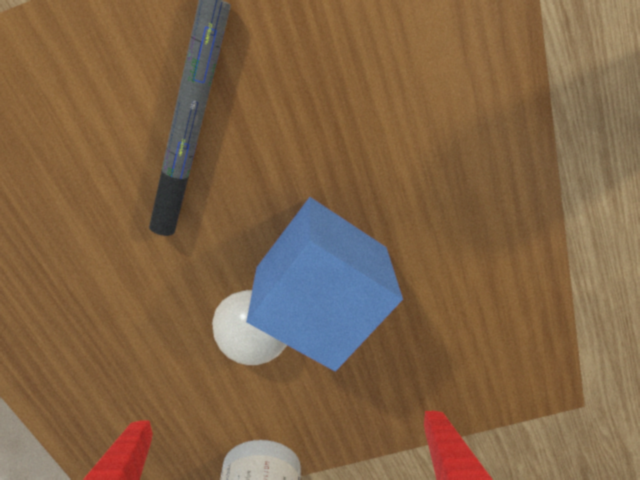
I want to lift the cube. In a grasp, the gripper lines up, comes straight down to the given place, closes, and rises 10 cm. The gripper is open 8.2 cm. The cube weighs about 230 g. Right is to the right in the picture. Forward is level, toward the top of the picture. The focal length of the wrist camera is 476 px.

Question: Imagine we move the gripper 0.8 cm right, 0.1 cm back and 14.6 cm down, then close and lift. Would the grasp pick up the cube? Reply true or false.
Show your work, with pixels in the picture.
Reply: Open fingertips: [240, 227] and [382, 222]
Their height above the table: 3.7 cm
Way in: clear.
The fingers overlap it by 2.7 cm from their tips.
They meet a corner or a slope.
That's too steep for friction to hold.
Answer: false
